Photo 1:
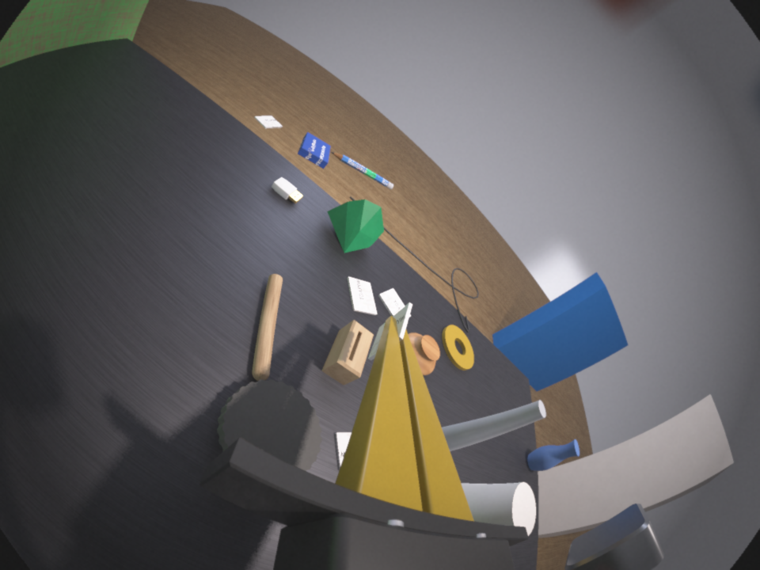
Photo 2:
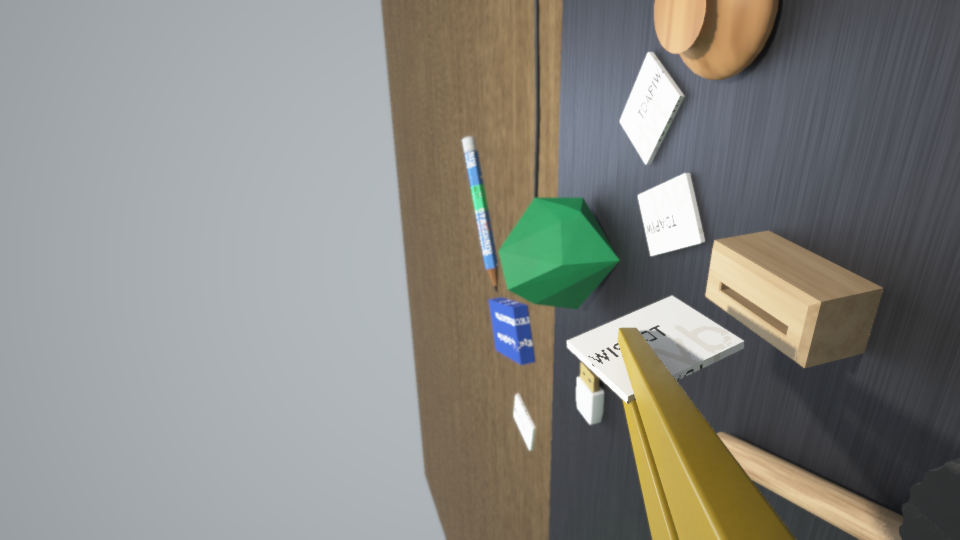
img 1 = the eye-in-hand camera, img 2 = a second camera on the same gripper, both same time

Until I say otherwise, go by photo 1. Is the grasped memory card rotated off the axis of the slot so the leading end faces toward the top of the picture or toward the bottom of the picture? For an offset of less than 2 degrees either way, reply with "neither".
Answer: Down
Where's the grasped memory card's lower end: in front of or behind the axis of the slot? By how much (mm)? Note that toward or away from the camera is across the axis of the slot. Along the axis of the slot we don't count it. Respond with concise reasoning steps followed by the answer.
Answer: Photo 1: leading end at (375, 343), slot at (355, 345)
Photo 2: leading end at (706, 319), slot at (750, 307)
Let g be the gap along the axis, d the offset away from photo 1's camera, and s the offset downward in photo 1
s ≈ 5.3 mm
In photo 1 it looks 10.4 mm out along the axis: 0.7 g + 0.71 d - 0.01 s = 10.4
In photo 2 it looks 0.7 mm across the axis (down is positive): -0.92 d - 0.39 s = 0.7
Solving: g = 18.0 mm, d = -3.0 mm
Final answer: In front, 3.0 mm
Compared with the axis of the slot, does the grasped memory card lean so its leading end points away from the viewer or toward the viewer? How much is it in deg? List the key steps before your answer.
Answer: Leading end at (375, 343)
30 mm back along its center line: (404, 321)
If it were straight, that would be at (411, 321)
The difference has a component of 5.3 px toward the viewer
At about 1.07 px/mm, that's 5.3 / 1.07 = 5.0 mm
Its back end leans asin(5.0 / 30) = 10° that way, so its leading end points away from the viewer
Final answer: Away, 10 degrees
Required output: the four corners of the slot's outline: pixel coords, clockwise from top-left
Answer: (359, 330), (362, 332), (352, 361), (348, 358)
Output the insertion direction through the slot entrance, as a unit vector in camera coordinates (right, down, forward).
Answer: [-0.65, 0.51, 0.57]
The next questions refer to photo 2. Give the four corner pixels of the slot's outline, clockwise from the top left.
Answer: (720, 282), (787, 326), (785, 335), (719, 290)
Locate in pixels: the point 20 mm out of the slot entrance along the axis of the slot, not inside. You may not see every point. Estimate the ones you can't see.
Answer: (684, 321)
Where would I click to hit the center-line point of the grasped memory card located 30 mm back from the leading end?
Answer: (602, 367)
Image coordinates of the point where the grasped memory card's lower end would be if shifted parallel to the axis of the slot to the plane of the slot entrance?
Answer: (767, 306)
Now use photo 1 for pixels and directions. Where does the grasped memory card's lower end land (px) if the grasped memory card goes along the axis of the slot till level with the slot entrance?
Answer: (357, 353)
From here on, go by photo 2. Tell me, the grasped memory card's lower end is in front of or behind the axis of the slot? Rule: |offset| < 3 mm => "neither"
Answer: In front
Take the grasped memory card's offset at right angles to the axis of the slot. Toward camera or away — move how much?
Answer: 6.0 mm away from the camera.
